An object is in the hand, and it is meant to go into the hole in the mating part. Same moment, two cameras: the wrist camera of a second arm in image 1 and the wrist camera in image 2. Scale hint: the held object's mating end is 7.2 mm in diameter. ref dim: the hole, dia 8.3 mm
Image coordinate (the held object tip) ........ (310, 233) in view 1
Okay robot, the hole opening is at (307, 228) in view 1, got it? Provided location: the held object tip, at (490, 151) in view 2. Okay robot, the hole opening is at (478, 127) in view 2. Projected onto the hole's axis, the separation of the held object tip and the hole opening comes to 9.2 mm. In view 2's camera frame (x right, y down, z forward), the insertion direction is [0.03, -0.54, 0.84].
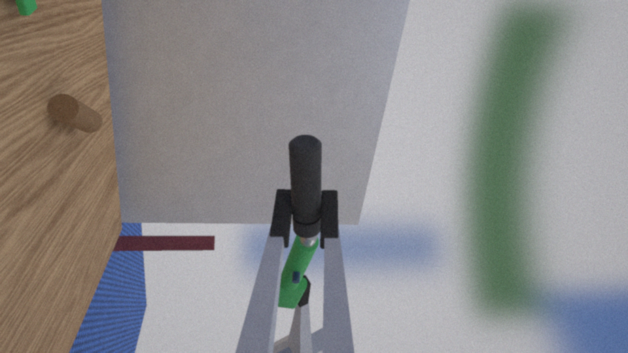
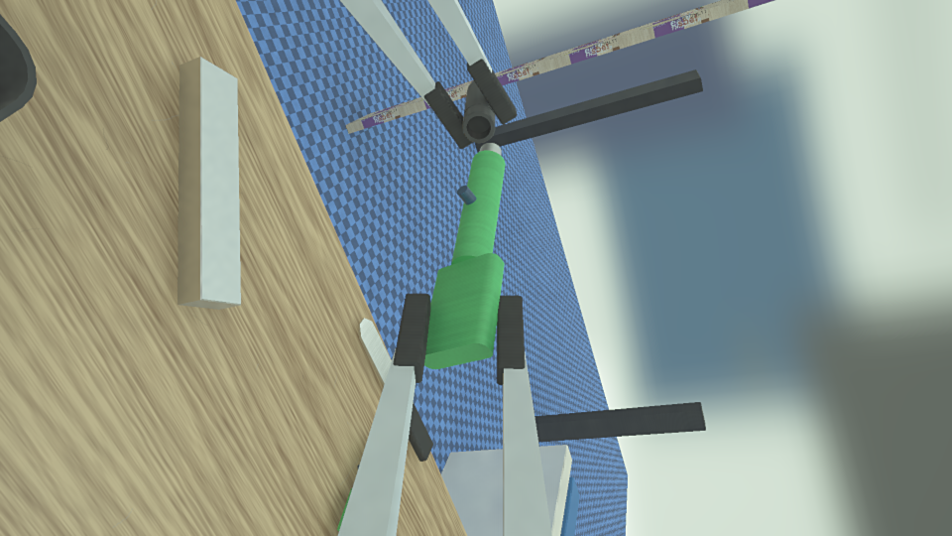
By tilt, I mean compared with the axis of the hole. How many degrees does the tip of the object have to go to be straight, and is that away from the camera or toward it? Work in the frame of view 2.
17°, away from the camera
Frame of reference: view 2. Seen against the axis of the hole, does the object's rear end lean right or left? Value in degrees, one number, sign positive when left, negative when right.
5
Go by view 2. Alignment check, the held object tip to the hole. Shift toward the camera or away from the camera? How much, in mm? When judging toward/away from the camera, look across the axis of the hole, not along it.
toward, 4.6 mm
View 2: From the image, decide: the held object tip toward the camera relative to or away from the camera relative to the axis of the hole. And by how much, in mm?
away, 4.6 mm
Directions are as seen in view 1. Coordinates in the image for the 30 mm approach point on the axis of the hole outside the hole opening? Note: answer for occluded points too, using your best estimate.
(308, 274)
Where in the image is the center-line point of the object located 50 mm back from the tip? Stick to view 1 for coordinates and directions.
(289, 280)
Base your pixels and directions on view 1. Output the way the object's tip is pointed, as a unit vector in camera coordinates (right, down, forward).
[0.23, -0.62, -0.75]
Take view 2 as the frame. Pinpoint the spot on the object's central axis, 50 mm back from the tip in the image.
(470, 265)
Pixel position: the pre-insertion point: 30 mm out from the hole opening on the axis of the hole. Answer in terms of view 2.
(476, 161)
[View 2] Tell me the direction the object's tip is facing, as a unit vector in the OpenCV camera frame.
[0.13, -0.76, 0.63]
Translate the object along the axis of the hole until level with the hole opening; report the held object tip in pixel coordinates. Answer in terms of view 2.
(490, 141)
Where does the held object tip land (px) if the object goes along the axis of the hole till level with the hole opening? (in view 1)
(310, 217)
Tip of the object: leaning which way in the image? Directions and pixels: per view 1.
Right
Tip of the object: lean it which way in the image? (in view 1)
Left
